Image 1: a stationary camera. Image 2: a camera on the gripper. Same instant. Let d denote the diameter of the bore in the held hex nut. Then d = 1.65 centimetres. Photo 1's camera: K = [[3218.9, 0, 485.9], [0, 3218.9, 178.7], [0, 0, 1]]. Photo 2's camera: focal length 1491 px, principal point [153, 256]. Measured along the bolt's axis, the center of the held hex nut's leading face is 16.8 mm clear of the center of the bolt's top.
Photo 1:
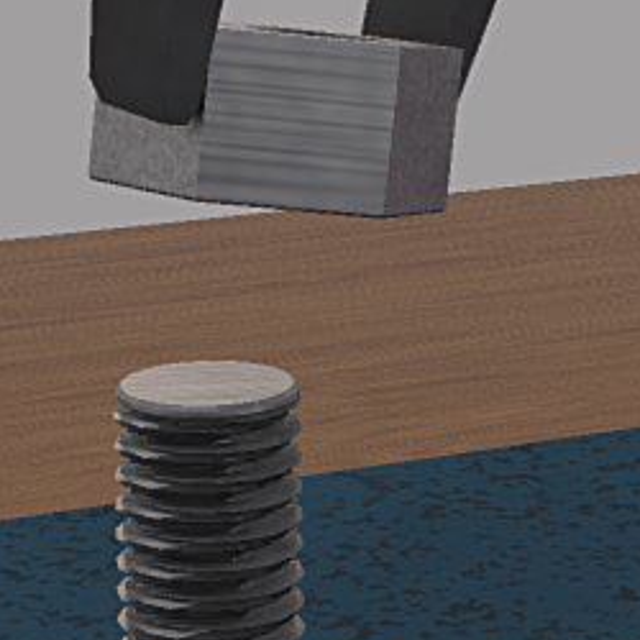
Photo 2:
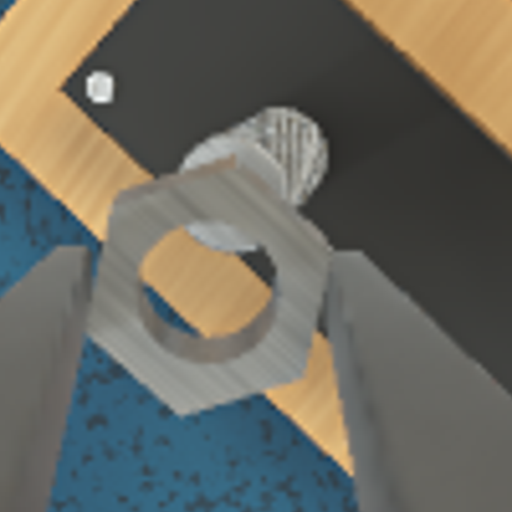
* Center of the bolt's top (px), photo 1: [207, 382]
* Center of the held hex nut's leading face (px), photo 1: [268, 196]
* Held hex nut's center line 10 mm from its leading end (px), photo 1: [281, 74]
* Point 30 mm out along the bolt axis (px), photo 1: [200, 29]
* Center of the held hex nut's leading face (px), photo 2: [208, 271]
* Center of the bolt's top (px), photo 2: [229, 196]
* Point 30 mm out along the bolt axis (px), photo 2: [186, 231]
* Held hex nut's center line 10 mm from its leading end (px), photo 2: [207, 287]
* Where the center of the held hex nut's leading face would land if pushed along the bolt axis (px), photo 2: [230, 248]
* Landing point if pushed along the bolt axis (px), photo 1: [271, 395]
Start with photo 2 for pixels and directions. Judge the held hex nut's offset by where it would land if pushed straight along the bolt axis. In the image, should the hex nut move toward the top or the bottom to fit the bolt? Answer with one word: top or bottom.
top
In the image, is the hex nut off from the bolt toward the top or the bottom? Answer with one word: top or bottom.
bottom
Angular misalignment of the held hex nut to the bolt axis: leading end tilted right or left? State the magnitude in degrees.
Left, 10°
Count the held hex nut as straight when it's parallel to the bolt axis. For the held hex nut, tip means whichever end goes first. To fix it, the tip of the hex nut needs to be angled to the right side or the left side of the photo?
It needs to be angled to the right side.
